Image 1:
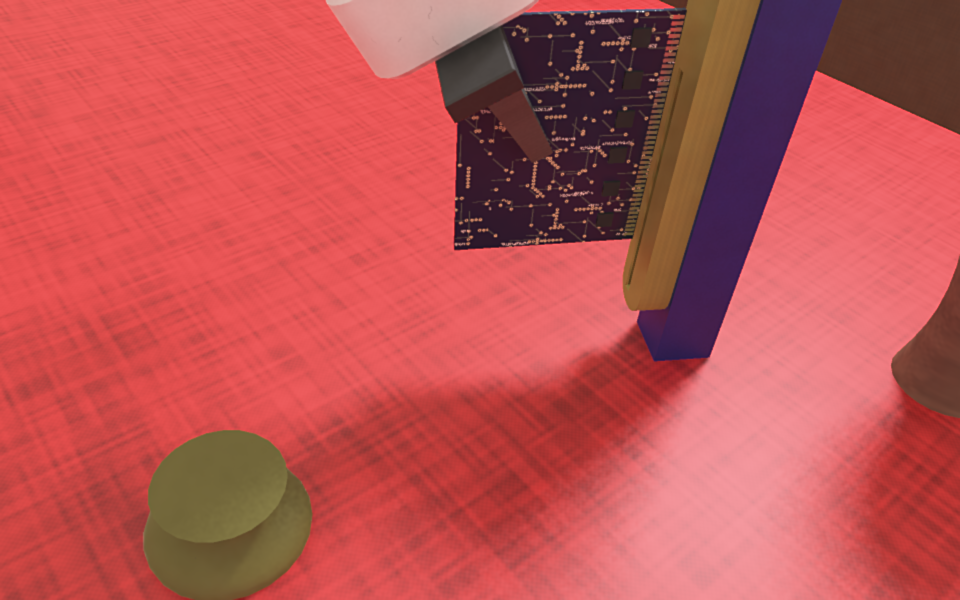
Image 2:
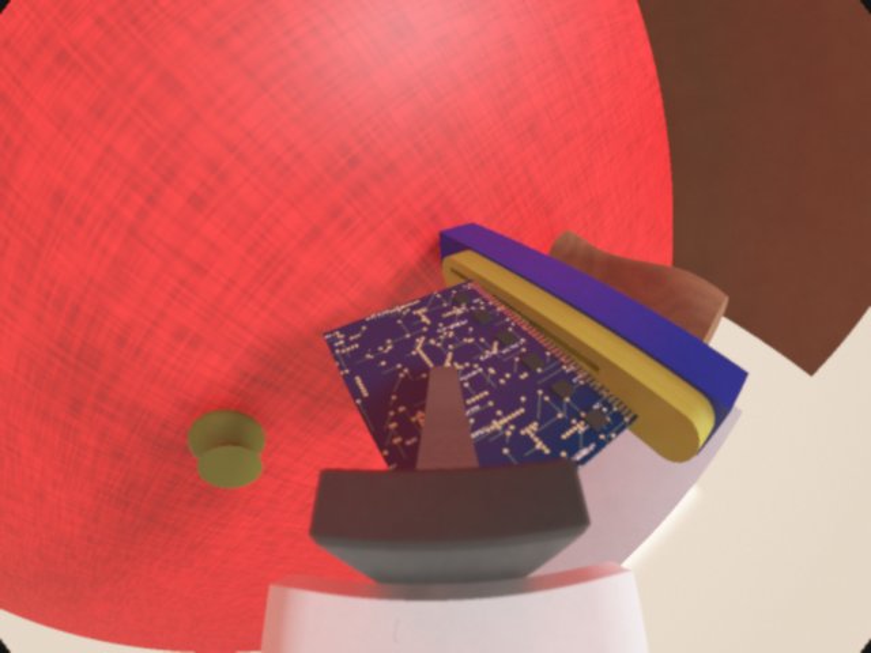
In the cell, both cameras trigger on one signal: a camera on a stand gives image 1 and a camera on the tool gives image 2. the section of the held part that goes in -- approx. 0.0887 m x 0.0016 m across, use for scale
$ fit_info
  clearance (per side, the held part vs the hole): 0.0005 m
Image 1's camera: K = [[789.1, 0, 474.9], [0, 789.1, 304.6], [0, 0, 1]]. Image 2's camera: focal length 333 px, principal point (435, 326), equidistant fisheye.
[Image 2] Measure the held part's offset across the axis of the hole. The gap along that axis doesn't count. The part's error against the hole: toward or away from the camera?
Toward
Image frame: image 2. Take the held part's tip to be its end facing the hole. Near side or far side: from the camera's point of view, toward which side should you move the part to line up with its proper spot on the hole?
Far side
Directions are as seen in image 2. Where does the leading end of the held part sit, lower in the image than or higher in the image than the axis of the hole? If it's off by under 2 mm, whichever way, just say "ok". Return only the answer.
lower
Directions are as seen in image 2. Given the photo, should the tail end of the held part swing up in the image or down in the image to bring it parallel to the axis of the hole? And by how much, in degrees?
down, 1 degree
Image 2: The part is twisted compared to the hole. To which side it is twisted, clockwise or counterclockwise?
Clockwise
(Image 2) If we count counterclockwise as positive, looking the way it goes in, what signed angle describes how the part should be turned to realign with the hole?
3°
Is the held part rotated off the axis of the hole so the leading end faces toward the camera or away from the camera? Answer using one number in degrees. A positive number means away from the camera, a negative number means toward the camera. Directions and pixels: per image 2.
-1
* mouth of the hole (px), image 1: (651, 190)
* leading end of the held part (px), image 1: (656, 136)
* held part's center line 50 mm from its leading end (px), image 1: (510, 143)
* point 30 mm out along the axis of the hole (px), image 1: (568, 193)
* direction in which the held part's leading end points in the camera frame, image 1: [0.99, -0.07, 0.13]
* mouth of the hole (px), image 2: (509, 308)
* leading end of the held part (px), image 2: (543, 336)
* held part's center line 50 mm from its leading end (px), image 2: (418, 396)
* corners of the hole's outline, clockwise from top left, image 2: (449, 267), (595, 366), (593, 371), (450, 271)
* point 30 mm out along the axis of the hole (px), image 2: (446, 337)
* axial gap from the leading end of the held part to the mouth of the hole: 2.6 mm
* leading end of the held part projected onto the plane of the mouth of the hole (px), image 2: (548, 333)
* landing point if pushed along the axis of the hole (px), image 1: (663, 136)
